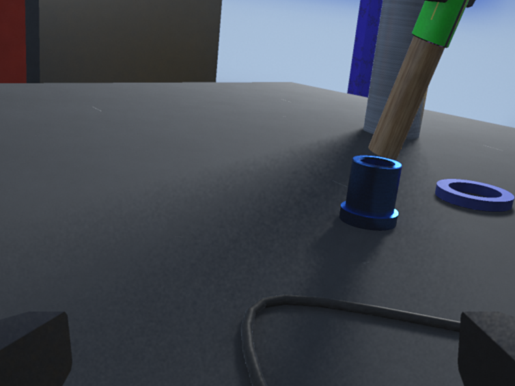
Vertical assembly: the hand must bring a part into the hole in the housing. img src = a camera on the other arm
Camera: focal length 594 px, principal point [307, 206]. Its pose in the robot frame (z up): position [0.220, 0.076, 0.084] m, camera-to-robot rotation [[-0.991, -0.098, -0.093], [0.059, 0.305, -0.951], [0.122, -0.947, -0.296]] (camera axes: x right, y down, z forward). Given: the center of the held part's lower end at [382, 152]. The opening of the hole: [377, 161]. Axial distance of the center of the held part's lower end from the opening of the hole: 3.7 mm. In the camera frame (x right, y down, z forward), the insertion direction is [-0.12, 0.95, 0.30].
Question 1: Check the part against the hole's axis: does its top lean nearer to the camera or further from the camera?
Nearer
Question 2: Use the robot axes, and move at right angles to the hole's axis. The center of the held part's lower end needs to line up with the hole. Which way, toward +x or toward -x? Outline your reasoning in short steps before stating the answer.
Move to the right ≈ -1.8 mm, along [-0.98, 0.21, 0.00]
Move further from the camera ≈ -3.5 mm, along [-0.21, -0.98, 0.00]
x: -1.8 × -0.98 + -3.5 × -0.21 = 2.5 mm
Answer: +x
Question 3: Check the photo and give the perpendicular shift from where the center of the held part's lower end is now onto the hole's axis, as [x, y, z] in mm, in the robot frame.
[2.5, 3.1, 0.0]
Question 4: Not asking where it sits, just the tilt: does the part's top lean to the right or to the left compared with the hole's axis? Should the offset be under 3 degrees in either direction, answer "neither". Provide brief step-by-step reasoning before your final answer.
Lower end at [382, 152]
50 mm back along its center line: [427, 45]
If it were straight, that would be at [401, 38]
The difference has a component of 26.9 px to the right
At about 2.38 px/mm, that's 26.9 / 2.38 = 11.3 mm
Its top leans asin(11.3 / 50) = 13° that way, so its lower end points to the left
Answer: Right
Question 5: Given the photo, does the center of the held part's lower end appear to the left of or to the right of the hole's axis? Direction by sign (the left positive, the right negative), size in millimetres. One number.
-1.8
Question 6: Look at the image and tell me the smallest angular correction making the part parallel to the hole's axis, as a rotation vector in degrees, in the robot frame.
[7, 12, 0]
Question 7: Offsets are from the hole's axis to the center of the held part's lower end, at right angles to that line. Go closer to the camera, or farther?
Closer.
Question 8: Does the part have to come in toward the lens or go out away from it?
in
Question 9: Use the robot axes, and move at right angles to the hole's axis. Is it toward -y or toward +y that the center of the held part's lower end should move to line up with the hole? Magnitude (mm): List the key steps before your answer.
Move to the right ≈ -1.8 mm, along [-0.98, 0.21, 0.00]
Move further from the camera ≈ -3.5 mm, along [-0.21, -0.98, 0.00]
y: -1.8 × 0.21 + -3.5 × -0.98 = 3.1 mm
Answer: +y, 3.1 mm
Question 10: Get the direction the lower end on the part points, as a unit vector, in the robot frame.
[0.20, -0.13, -0.97]
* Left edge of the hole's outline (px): [360, 158]
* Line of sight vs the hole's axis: 78 degrees
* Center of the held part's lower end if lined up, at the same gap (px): [378, 153]
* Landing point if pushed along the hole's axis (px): [381, 160]
